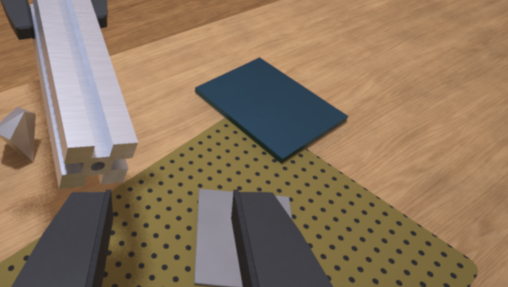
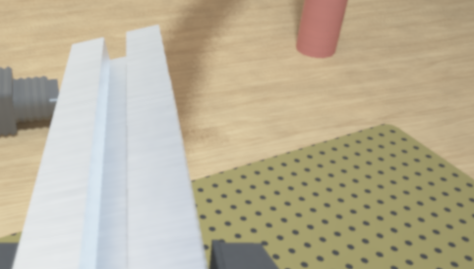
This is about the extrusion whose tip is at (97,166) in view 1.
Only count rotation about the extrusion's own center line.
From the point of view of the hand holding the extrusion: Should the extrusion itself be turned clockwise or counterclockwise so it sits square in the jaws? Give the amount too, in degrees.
clockwise, 13°

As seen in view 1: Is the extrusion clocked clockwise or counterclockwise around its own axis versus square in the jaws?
clockwise

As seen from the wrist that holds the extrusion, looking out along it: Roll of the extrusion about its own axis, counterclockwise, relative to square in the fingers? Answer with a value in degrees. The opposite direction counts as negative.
13

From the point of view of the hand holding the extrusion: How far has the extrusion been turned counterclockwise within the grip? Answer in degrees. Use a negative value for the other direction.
13
